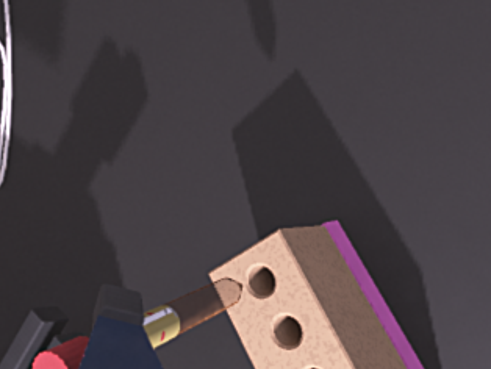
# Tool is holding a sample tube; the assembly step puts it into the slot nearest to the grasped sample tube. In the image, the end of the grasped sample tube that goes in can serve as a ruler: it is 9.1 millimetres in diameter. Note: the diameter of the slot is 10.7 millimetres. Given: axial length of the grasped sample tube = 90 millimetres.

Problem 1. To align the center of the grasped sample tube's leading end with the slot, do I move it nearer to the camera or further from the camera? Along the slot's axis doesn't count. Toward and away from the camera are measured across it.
further

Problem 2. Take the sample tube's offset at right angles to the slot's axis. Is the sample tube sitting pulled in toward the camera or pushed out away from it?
Pulled in toward the camera, 2.4 mm.

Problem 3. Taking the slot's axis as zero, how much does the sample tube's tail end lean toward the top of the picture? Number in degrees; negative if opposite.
-7

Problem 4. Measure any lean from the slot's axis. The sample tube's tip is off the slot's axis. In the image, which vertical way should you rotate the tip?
Down
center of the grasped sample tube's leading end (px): [239, 286]
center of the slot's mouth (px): [260, 280]
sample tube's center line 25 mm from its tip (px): [201, 304]
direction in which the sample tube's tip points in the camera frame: [0.59, -0.10, 0.80]
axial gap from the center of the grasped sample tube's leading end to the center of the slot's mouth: 18.9 mm
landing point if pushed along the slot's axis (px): [266, 280]
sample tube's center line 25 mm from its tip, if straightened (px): [198, 294]
